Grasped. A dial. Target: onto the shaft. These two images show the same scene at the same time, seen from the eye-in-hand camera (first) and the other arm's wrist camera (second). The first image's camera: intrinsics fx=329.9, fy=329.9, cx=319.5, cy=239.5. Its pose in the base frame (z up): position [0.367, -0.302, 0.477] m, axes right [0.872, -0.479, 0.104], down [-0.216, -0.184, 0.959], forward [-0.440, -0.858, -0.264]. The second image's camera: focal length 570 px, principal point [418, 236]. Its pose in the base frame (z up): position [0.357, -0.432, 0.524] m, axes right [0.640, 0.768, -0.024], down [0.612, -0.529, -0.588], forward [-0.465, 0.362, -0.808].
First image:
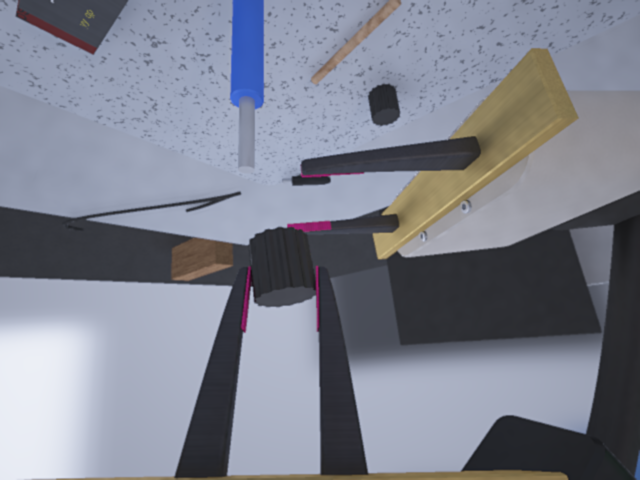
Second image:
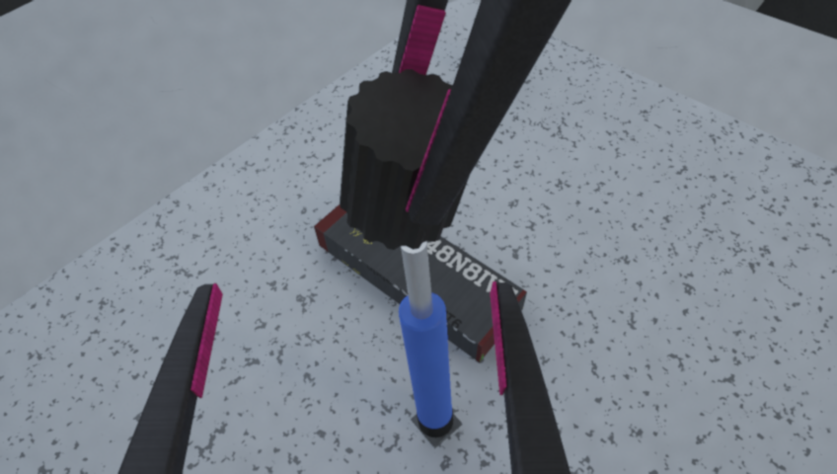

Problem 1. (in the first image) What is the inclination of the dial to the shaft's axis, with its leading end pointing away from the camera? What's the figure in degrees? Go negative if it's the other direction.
13
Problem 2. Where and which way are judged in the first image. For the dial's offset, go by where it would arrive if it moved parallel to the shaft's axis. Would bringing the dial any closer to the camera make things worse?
No
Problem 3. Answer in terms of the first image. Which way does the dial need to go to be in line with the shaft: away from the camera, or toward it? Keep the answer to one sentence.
It needs to go toward the camera.
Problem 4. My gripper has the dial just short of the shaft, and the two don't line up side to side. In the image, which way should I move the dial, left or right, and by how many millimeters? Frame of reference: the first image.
Left, 11.2 mm
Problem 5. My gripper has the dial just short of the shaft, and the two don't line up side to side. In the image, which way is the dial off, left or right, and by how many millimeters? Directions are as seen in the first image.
Right, 11.2 mm
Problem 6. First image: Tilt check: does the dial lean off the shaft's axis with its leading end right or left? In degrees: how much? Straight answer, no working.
6° left
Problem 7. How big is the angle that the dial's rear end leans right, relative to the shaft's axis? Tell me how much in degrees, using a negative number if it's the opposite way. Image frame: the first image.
6
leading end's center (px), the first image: [278, 241]
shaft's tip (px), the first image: [246, 169]
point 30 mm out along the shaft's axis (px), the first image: [245, 251]
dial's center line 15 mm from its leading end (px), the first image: [284, 281]
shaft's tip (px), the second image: [413, 242]
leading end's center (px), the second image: [398, 200]
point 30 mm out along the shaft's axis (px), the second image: [400, 141]
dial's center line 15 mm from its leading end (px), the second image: [410, 143]
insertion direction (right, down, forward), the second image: [0.07, 0.63, 0.77]
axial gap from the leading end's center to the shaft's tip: 26.0 mm
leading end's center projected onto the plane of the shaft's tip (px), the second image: [410, 283]
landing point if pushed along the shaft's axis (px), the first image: [277, 172]
